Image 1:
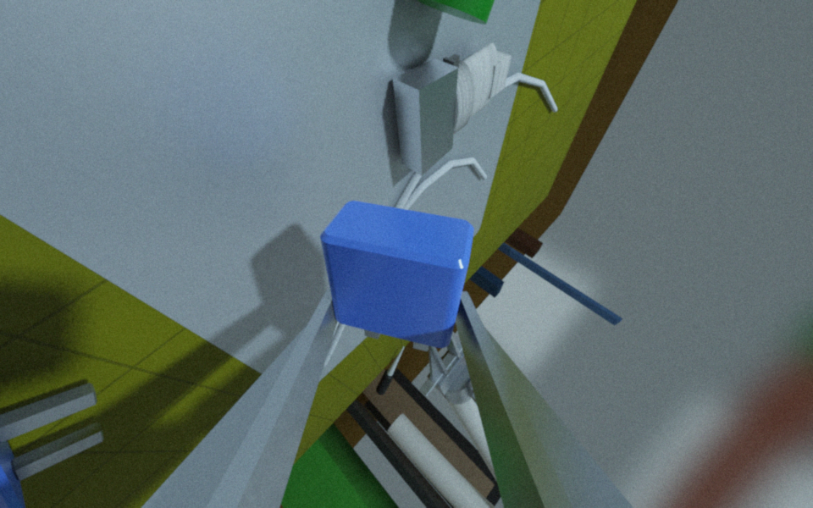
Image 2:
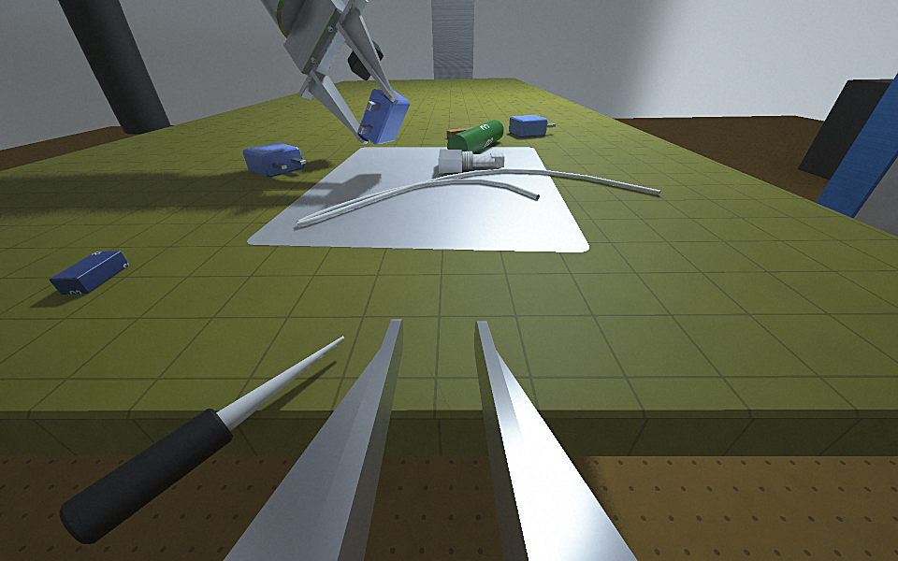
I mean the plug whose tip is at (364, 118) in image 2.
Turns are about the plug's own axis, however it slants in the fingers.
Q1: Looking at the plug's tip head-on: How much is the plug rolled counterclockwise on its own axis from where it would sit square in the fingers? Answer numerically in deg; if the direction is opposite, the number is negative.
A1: 15

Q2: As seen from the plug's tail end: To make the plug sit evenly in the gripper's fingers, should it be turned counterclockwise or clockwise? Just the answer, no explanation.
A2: Counterclockwise

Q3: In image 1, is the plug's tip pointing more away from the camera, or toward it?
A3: Away
